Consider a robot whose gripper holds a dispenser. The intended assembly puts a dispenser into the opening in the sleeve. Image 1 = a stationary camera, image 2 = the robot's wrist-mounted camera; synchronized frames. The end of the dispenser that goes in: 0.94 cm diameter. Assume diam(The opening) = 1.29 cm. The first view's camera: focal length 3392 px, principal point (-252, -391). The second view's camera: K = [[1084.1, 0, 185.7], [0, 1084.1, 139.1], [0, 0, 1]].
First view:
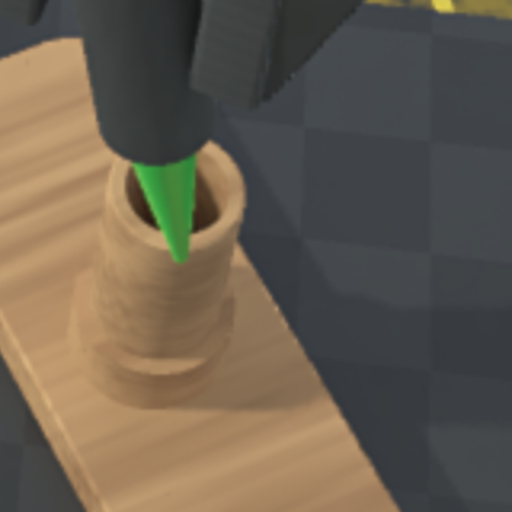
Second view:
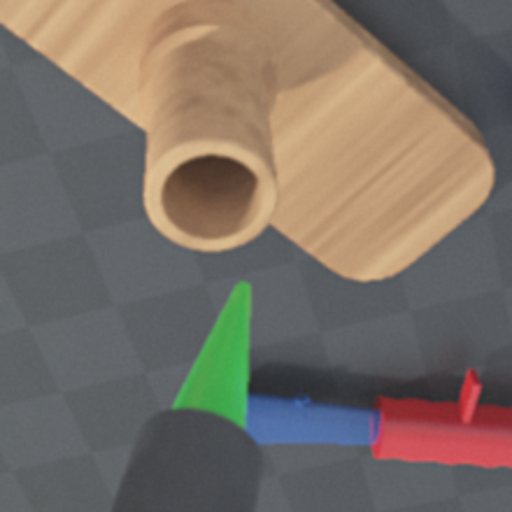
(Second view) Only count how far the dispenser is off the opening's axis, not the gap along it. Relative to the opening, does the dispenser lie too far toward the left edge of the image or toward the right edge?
It lies too far toward the right edge.
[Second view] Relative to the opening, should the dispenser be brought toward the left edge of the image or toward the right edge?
It should be brought toward the left edge.
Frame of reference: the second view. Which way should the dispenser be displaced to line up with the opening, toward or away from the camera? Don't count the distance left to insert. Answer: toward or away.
toward
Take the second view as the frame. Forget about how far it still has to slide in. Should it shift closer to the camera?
Yes
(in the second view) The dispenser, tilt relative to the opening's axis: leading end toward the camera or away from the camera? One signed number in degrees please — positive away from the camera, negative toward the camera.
1.0
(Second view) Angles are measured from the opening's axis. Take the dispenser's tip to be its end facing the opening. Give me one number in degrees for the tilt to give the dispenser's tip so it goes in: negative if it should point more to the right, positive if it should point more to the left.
+11.8°
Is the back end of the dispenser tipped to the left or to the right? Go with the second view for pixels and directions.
left
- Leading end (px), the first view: (181, 256)
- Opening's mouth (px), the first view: (177, 188)
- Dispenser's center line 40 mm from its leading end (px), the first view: (147, 58)
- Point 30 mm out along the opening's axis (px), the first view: (203, 59)
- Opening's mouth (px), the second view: (211, 197)
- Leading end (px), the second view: (243, 287)
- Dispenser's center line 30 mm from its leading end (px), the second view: (196, 464)
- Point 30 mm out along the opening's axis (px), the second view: (217, 361)
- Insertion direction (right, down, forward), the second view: [0.00, -0.51, 0.86]
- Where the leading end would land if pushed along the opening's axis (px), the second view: (241, 267)
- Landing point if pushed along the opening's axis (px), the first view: (177, 273)
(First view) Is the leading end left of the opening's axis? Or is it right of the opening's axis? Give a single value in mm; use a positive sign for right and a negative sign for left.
2
